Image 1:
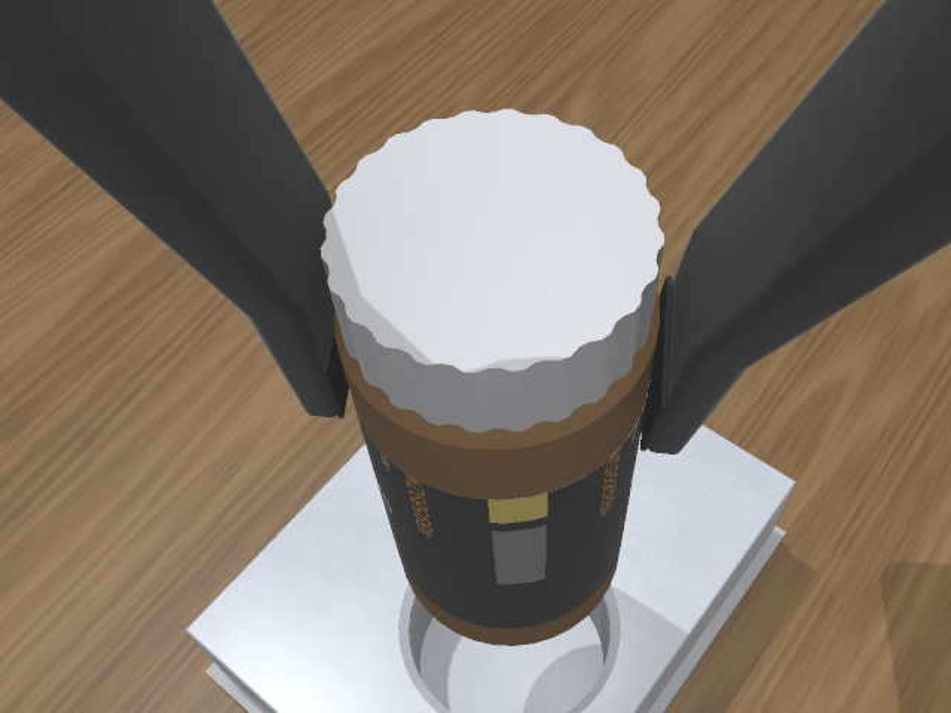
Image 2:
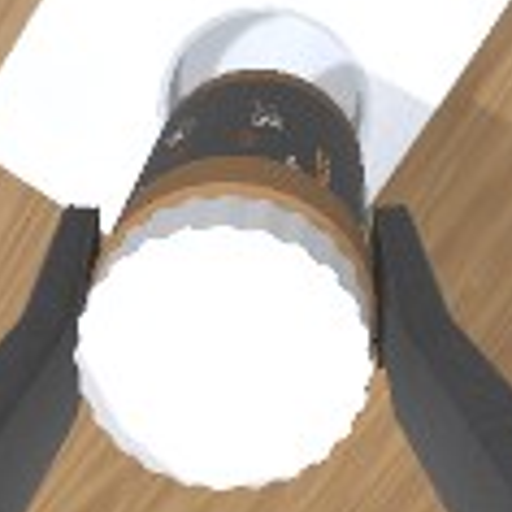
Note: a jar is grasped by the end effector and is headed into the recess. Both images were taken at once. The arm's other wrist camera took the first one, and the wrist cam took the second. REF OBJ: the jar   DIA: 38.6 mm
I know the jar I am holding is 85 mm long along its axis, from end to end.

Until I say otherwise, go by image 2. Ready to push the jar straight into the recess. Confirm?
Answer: Yes. It's lined up and straight, so slide it straight in.
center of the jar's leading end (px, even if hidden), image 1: (509, 541)
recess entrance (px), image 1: (508, 622)
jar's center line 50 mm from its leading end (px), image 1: (501, 395)
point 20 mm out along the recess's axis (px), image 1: (506, 588)
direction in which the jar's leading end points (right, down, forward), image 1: [0.05, 0.55, 0.83]
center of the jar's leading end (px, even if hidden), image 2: (259, 166)
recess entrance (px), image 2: (263, 111)
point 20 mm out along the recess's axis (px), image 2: (259, 135)
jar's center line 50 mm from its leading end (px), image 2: (241, 263)
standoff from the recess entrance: 43.0 mm
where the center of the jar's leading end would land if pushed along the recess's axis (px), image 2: (269, 110)
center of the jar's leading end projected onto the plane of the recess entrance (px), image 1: (514, 622)
